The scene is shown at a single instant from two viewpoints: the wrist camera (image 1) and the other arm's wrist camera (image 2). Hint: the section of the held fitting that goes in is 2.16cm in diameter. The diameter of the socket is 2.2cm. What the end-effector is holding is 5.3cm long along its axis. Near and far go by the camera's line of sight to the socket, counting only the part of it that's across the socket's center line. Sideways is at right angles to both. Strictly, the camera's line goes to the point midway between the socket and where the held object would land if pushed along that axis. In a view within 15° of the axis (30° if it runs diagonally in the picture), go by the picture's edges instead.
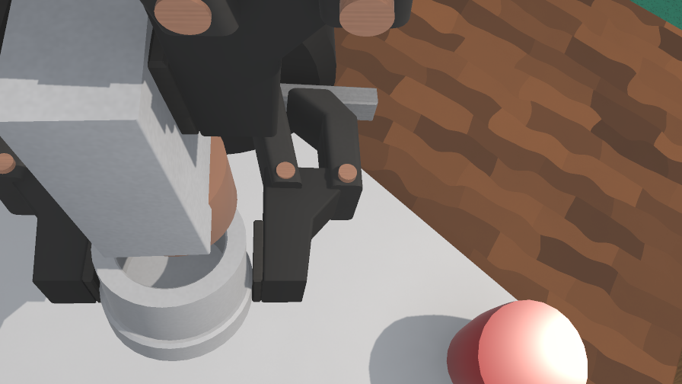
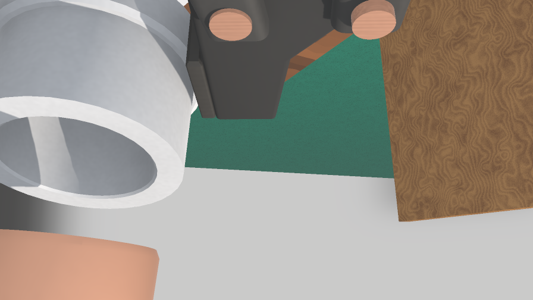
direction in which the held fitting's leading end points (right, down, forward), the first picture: [-0.06, 0.38, 0.92]
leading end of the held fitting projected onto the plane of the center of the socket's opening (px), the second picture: (95, 162)
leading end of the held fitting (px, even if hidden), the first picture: (180, 203)
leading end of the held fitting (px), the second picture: (75, 241)
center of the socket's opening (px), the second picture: (76, 163)
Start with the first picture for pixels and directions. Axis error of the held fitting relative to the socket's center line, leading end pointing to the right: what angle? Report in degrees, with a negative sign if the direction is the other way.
+8
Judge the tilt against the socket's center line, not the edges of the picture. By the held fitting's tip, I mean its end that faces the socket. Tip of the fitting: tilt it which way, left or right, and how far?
8° to the left
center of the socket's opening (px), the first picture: (170, 239)
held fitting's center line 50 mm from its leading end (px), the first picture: (89, 35)
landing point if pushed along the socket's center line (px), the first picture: (185, 237)
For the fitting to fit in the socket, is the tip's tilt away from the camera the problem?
Yes
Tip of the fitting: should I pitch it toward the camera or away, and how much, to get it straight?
Toward, 13°
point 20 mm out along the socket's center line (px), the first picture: (159, 178)
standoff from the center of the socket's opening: 1.2 cm
